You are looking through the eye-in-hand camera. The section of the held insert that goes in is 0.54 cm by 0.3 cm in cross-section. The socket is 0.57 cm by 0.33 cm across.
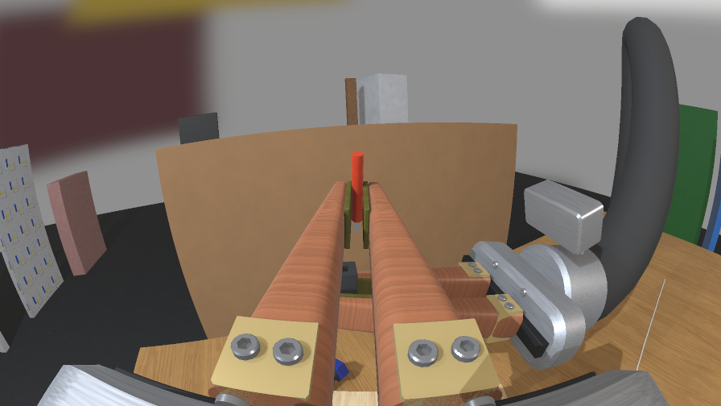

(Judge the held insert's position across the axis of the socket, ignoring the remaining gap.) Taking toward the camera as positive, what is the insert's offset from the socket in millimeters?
-3.2 mm
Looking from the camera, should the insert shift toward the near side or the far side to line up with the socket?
Near side
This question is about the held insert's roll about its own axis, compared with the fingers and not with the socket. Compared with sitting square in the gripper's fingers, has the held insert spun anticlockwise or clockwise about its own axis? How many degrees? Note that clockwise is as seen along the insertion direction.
Can't tell exactly from this view: somewhere between 20.0° clockwise and 22.0° anticlockwise. I'd look again from closer, or from another side.
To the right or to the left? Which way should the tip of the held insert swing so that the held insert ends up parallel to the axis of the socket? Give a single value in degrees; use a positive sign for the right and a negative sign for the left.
-0.4
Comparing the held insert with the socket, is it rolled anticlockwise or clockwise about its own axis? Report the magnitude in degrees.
Hard to tell from this view: probably between 10.0° clockwise and 32.0° anticlockwise. A closer look or another angle would help.
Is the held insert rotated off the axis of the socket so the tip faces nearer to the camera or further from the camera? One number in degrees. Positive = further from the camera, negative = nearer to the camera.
6.5
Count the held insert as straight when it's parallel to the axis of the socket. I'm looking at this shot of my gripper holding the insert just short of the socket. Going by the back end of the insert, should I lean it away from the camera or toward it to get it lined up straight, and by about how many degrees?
Away from the camera, 6.5°
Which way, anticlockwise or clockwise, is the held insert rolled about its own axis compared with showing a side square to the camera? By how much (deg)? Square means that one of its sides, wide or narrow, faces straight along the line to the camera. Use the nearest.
Unclear from this view: probably between 19.0° clockwise and 23.0° anticlockwise. A closer look or another angle would help.
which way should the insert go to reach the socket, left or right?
left
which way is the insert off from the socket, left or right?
right
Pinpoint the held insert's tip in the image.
[356, 230]
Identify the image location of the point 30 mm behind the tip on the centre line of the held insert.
[357, 170]
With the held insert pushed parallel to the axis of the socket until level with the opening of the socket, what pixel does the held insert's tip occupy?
[356, 265]
